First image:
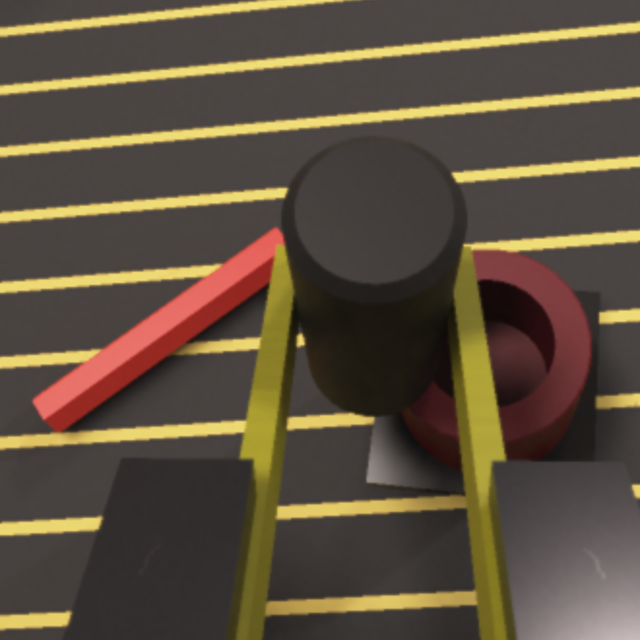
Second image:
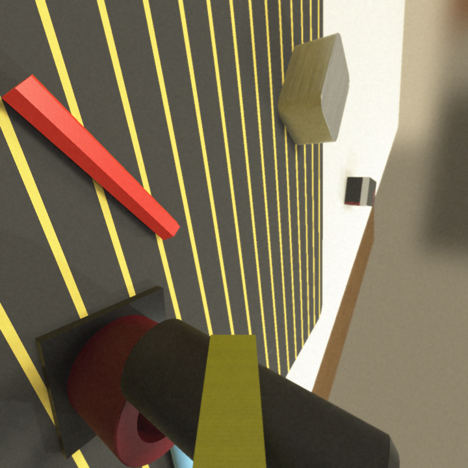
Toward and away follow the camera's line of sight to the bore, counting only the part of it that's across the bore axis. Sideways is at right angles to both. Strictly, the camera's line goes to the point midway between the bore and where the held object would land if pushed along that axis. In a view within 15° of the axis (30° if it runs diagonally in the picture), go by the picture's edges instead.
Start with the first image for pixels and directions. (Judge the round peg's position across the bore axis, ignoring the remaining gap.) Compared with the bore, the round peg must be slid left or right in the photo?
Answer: Right
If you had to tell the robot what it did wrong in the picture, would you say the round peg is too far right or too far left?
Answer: I'd say it's too far left.
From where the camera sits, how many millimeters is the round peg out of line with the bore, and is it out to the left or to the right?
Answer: 20 mm, to the left
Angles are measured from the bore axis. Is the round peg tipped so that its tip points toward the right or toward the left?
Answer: Its tip points toward the left.
